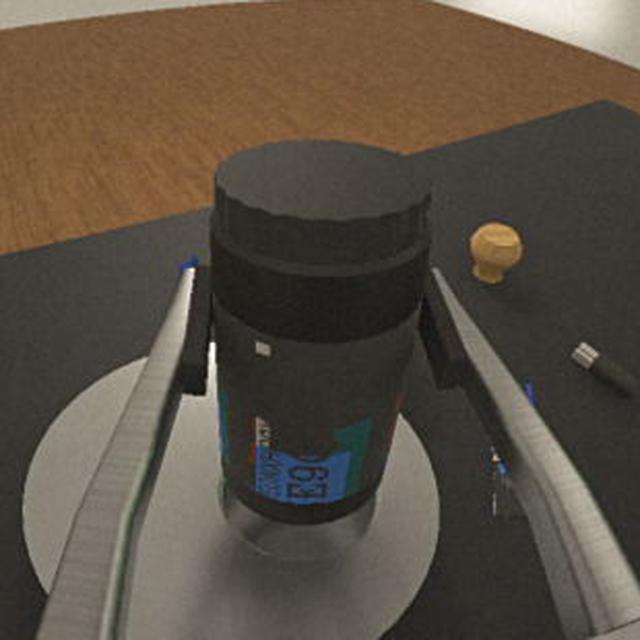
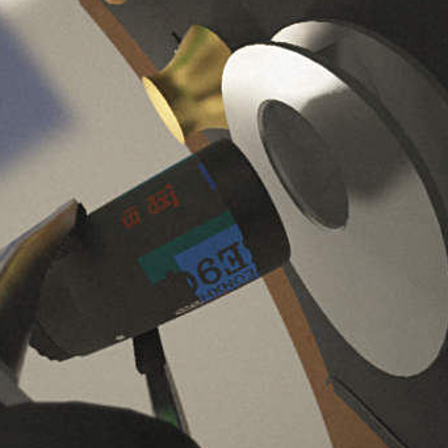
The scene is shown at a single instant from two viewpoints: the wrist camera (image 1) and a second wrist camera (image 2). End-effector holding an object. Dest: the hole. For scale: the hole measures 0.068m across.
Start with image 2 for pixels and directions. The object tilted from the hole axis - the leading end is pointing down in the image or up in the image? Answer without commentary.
down
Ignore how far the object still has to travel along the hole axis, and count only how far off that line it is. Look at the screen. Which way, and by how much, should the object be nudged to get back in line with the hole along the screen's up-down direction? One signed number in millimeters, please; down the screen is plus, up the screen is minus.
-2.1 mm
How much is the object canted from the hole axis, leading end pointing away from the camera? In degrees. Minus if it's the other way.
-7
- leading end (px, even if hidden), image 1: (303, 462)
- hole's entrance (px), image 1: (301, 489)
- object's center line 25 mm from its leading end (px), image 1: (306, 422)
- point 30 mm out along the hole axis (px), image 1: (307, 454)
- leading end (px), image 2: (259, 198)
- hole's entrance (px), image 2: (299, 168)
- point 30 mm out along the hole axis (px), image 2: (249, 198)
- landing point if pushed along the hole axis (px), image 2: (302, 171)
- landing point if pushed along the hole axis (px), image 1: (297, 492)
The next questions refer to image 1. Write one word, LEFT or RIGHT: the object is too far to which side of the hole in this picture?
LEFT
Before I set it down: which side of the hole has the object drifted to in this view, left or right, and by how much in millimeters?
Left, 1.3 millimeters
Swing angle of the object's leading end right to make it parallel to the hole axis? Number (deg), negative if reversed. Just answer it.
-3
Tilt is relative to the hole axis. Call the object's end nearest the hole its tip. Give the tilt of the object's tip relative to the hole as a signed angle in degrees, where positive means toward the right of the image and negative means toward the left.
+3°
